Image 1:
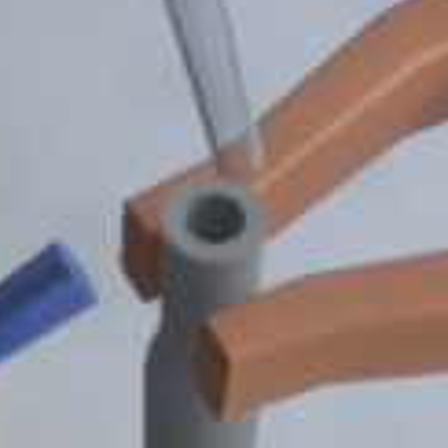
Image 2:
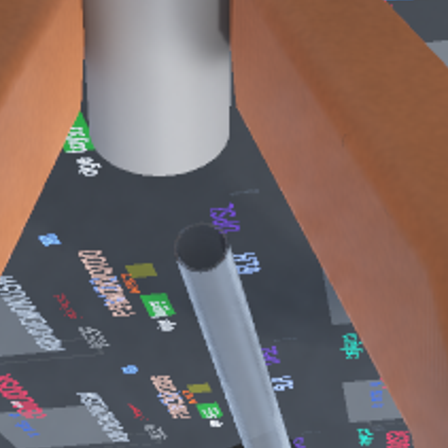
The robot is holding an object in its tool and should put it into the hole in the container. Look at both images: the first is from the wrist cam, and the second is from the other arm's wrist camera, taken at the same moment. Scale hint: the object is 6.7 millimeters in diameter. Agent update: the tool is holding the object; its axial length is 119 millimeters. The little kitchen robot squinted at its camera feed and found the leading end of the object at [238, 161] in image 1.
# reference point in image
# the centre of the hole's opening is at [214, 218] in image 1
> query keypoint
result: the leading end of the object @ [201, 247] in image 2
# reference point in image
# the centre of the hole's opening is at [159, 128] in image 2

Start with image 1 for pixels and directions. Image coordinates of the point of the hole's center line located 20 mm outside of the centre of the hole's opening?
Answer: [220, 133]

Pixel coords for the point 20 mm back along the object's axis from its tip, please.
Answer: [222, 102]

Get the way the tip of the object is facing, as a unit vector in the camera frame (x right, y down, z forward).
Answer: [0.19, 0.29, 0.94]

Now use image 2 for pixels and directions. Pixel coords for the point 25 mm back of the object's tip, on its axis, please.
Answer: [231, 336]

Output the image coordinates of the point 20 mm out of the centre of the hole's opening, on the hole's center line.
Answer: [162, 253]

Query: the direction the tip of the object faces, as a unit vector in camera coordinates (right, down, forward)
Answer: [-0.25, -0.63, -0.74]

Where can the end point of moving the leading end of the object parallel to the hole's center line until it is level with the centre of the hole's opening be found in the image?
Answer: [200, 128]

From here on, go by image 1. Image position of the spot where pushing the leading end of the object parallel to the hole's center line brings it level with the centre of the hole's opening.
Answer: [231, 240]

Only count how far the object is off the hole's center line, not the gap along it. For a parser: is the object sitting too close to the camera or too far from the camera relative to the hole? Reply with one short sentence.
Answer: It is too close to the camera.

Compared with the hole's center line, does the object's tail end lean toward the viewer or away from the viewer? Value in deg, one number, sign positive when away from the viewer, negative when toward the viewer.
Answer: -17

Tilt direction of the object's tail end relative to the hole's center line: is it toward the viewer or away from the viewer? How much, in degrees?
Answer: 17° toward

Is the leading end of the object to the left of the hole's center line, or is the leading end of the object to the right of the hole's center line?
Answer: right

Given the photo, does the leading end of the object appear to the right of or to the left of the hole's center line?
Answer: right

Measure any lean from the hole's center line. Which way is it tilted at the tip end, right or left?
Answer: right
